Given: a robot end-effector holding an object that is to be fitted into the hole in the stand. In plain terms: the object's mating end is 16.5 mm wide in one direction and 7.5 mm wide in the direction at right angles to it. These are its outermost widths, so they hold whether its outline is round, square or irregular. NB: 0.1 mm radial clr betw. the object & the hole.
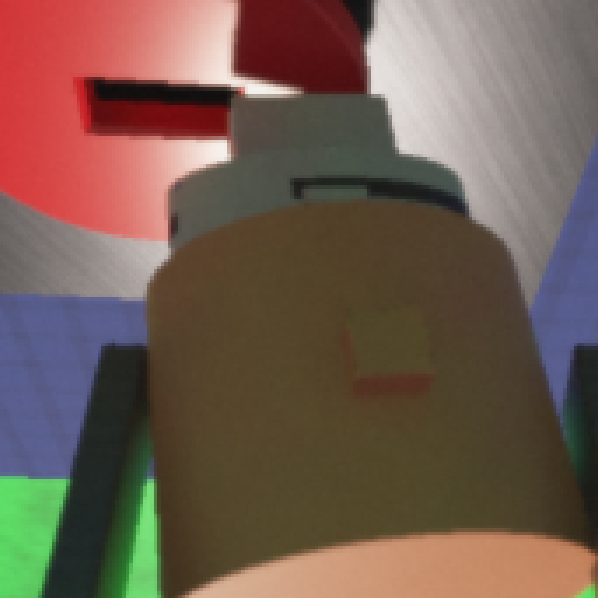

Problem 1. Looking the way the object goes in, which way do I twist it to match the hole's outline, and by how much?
Counterclockwise, 4°
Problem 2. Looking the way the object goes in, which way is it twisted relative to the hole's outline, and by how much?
Clockwise, 4°
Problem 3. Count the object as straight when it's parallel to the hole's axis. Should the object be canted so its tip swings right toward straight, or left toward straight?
Right
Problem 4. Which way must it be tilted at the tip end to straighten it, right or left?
right
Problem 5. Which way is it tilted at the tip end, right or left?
left
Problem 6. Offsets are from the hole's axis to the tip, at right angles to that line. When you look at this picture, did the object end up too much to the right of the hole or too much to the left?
right
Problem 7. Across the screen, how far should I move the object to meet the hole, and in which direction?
15.4 mm to the left
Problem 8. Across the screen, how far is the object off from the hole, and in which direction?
15.4 mm to the right
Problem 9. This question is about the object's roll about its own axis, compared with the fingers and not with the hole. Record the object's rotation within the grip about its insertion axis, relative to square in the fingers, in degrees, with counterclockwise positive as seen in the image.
-8°
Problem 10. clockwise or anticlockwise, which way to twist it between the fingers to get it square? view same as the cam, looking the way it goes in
anticlockwise
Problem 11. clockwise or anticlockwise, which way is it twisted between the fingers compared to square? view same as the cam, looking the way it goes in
clockwise
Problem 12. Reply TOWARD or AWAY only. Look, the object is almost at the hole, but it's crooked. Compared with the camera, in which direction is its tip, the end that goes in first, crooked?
AWAY
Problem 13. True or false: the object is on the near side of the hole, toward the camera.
True
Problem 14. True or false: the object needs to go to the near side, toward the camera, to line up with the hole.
False
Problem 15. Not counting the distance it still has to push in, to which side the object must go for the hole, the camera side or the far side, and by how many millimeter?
To the far side, 4.8 mm.
